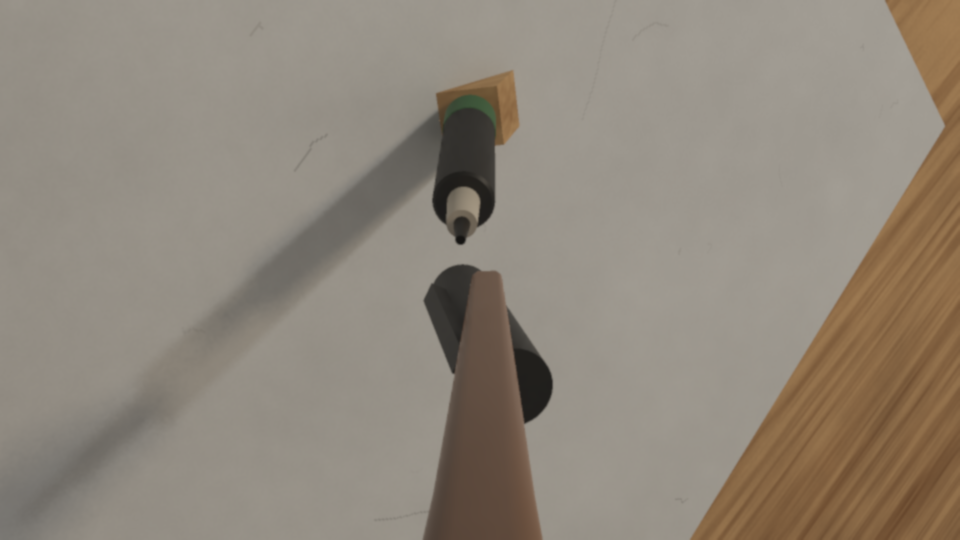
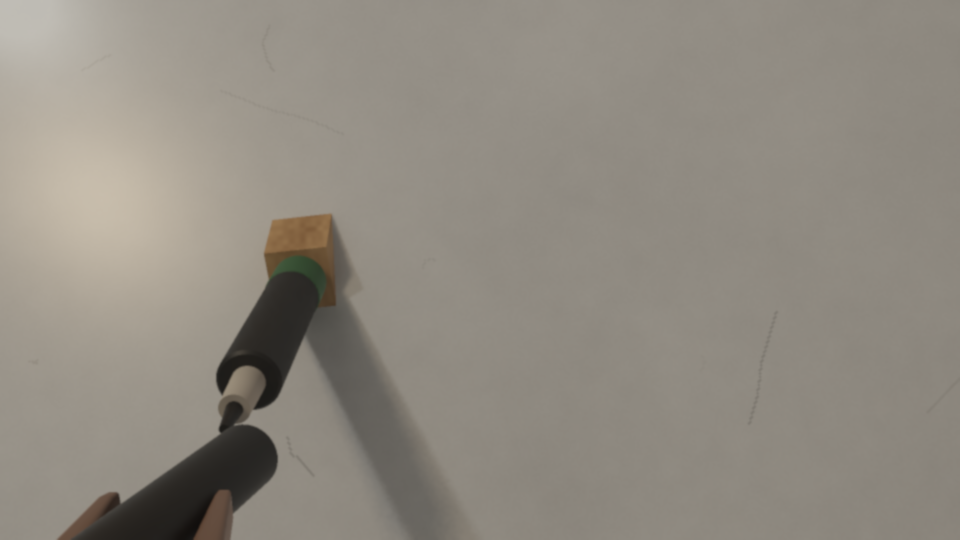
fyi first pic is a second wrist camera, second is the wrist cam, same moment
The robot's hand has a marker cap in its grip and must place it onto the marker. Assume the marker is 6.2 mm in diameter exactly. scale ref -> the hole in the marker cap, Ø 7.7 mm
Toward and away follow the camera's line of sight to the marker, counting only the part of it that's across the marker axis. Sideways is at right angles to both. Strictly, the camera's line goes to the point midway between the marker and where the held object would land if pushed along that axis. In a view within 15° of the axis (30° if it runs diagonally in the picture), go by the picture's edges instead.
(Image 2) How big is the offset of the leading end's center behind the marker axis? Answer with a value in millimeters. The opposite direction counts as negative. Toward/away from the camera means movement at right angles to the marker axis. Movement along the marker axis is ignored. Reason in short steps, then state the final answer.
Image 2: leading end at [246, 456], marker at [224, 429]
Image 1: leading end at [461, 293], marker at [460, 240]
Let g be the gap along the axis, d the offset away from image 2's camera, and s the offset to the right in image 2
s ≈ 5.0 mm
In image 2 it looks 2.2 mm out along the axis: 0.51 g + 0.86 d - 0.02 s = 2.2
In image 1 it looks 8.9 mm out along the axis: 0.39 g - 0.33 d + 0.86 s = 8.9
Solving: g = 9.4 mm, d = -2.9 mm
So: -2.9

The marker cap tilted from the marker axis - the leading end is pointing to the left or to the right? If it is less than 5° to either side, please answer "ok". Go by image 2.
Right

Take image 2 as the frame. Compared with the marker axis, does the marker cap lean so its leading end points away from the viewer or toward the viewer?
Away

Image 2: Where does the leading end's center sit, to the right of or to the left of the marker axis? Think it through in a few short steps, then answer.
Leading end at [246, 456], marker at [224, 429]
Gap along the axis ≈ 9.3 mm
Pushed straight on, it lands at [259, 427]
Its miss has a component of 31.0 px to the right
Scale that way ≈ 6.22 px/mm
Offset = 31.0 / 6.22 = 5.0 mm
So: Right
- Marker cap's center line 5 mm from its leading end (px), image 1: [465, 302]
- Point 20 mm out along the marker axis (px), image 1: [456, 291]
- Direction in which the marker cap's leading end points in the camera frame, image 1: [-0.17, -0.24, 0.96]
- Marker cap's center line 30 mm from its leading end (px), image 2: [149, 534]
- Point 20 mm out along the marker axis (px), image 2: [190, 495]
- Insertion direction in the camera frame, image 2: [-0.01, -0.32, 0.95]
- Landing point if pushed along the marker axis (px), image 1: [463, 270]

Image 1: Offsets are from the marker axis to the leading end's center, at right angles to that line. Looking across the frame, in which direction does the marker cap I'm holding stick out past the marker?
To the right.
